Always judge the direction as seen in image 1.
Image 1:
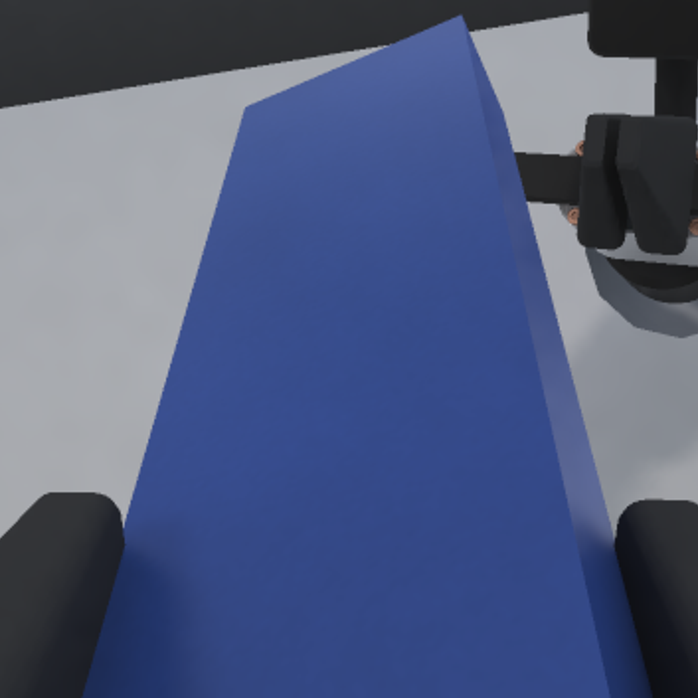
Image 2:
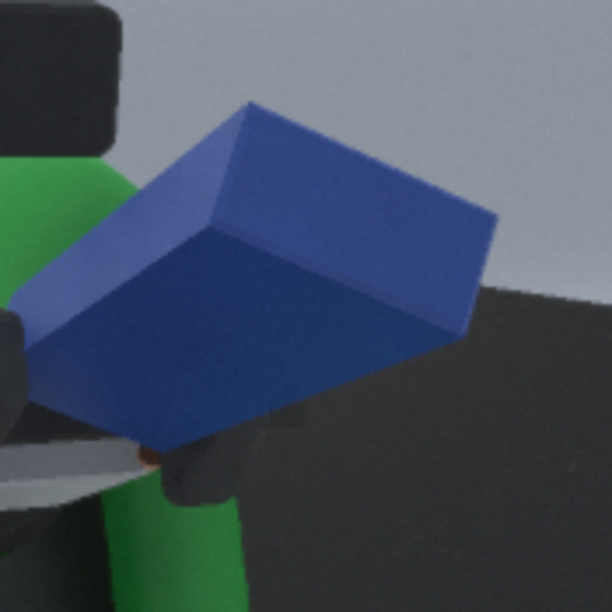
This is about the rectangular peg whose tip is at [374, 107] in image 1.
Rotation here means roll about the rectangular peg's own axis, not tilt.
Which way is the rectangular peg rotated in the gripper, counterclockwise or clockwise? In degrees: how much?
Counterclockwise, 25°

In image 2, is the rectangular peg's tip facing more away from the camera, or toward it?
Toward

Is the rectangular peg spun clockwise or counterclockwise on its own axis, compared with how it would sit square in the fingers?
Counterclockwise
